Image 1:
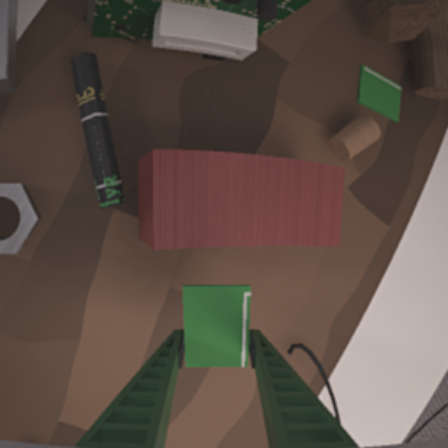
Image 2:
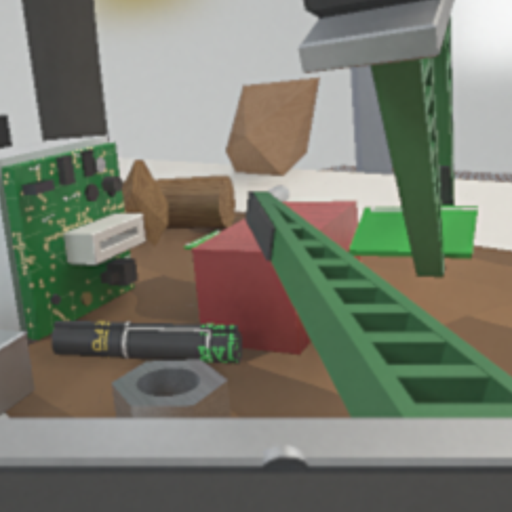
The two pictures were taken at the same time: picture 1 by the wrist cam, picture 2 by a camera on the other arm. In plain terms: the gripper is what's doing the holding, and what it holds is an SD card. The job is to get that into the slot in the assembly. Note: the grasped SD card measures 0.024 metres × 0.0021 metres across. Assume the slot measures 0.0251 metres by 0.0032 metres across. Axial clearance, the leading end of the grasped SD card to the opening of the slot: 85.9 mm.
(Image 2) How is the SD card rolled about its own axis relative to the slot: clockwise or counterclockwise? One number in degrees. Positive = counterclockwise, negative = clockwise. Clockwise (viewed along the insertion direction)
21
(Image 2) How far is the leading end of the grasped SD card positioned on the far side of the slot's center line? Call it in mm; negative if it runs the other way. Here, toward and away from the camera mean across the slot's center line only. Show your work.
Image 2: leading end at (357, 230), slot at (120, 238)
Image 1: leading end at (216, 285), slot at (204, 47)
Let g be the gap along the axis, d the offset away from image 2's camera, and s the offset downward in image 2
s ≈ -4.9 mm
In image 2 it looks 74.0 mm out along the axis: 0.81 g + 0.59 d + 0.01 s = 74.0
In image 1 it looks 8.9 mm across the axis (right is positive): 0.85 d - 0.53 s = 8.9
Solving: g = 86.0 mm, d = 7.4 mm
Answer: 7.4
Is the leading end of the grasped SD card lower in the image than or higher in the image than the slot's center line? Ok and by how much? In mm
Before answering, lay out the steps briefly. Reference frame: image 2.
Leading end at (357, 230), slot at (120, 238)
Gap along the axis ≈ 85.9 mm
Pushed straight in, it lands at (131, 226)
Its miss has a component of 12.5 px toward the top of the picture
Scale that way ≈ 2.55 px/mm
Offset = 12.5 / 2.55 = 4.9 mm
Answer: higher, 4.9 mm
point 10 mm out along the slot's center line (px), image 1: (202, 71)
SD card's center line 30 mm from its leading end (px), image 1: (216, 361)
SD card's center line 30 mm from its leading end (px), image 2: (467, 231)
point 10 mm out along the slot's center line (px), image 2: (142, 238)
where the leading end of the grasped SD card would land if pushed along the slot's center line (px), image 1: (230, 48)
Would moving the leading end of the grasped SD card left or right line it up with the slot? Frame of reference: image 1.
left
